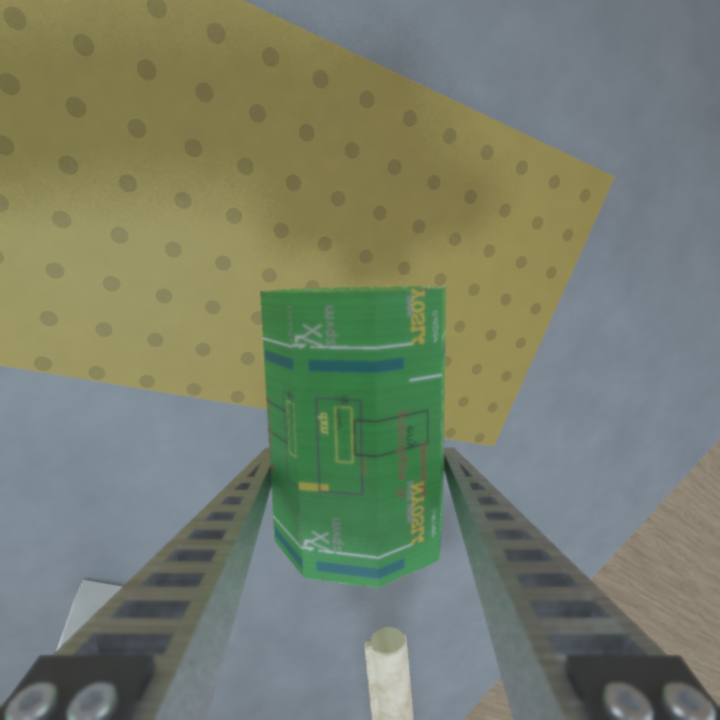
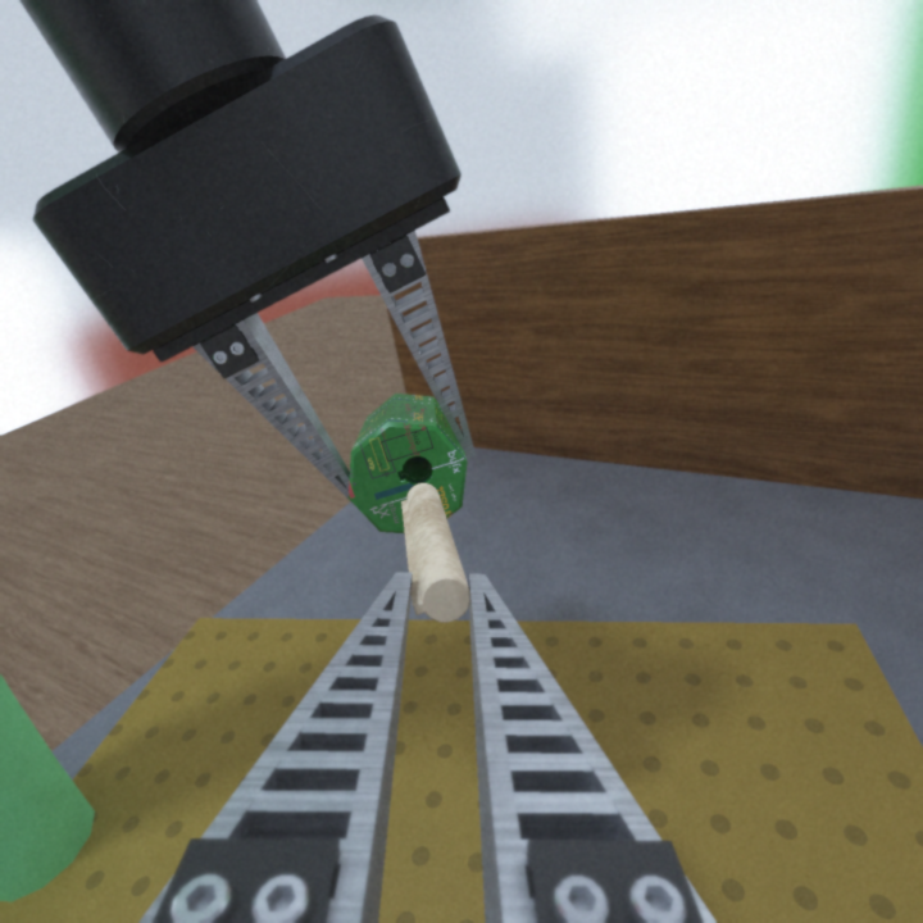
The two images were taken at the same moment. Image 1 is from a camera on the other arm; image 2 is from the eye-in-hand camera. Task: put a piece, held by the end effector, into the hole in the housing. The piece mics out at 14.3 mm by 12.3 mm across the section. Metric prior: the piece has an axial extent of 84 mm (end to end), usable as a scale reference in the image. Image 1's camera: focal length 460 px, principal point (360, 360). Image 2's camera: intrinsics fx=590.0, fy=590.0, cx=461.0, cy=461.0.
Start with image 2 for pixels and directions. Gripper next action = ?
Tilt the piece's tail end 4° left and 2° farther from the camera, pivoting on its leading end. Move the piece 2 mm left. Then push it straight in.
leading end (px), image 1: (388, 639)
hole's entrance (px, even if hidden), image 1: (380, 539)
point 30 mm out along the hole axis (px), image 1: (381, 621)
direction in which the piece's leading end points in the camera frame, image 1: [-0.09, -0.98, -0.17]
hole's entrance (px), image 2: (417, 471)
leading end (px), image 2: (423, 498)
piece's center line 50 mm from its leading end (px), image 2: (434, 547)
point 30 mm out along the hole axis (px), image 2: (417, 493)
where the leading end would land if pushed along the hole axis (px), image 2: (422, 470)
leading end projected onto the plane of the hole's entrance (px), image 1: (387, 538)
